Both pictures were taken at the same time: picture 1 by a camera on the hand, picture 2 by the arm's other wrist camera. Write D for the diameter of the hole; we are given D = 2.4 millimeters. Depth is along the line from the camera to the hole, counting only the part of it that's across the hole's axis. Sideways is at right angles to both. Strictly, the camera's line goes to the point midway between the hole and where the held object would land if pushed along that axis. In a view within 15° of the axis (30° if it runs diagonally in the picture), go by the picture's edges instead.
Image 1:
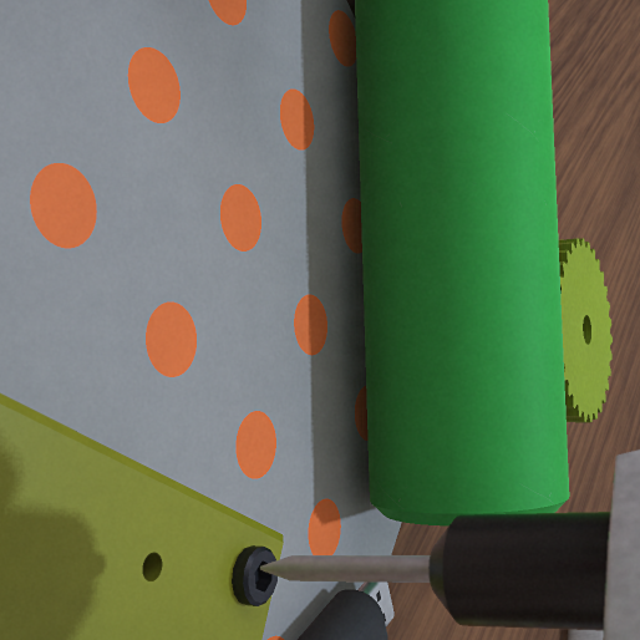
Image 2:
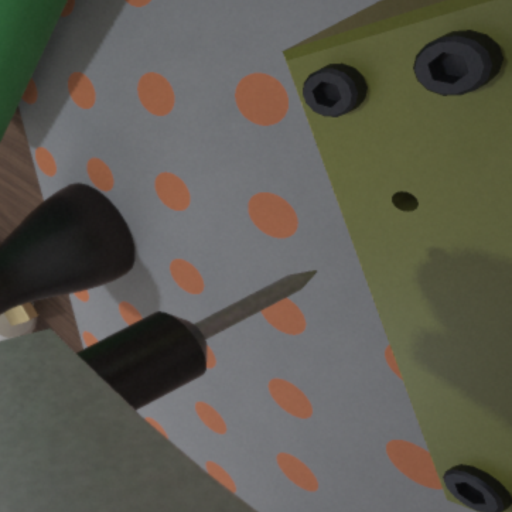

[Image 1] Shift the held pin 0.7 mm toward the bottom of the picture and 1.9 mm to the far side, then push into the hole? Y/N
No. Tilt the held pin's back end 4 deg toward the bottom of the picture, pivoting on its tip. Then make that move, and slide it straight in.
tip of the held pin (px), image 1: x=260, y=568
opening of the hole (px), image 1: x=152, y=566
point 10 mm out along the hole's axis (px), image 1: x=247, y=576
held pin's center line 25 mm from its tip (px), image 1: x=574, y=570
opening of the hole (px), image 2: x=404, y=201
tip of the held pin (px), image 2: x=316, y=271
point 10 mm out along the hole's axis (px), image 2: x=332, y=243
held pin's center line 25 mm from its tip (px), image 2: x=110, y=378
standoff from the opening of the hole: 12.6 mm
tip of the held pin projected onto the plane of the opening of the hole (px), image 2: x=406, y=218
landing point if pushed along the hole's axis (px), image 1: x=138, y=556
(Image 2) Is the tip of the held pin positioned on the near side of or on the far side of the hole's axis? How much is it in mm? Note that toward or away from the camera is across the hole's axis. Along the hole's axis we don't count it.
far side, 1.3 mm
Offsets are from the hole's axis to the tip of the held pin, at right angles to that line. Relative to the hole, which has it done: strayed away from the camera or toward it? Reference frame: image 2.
away
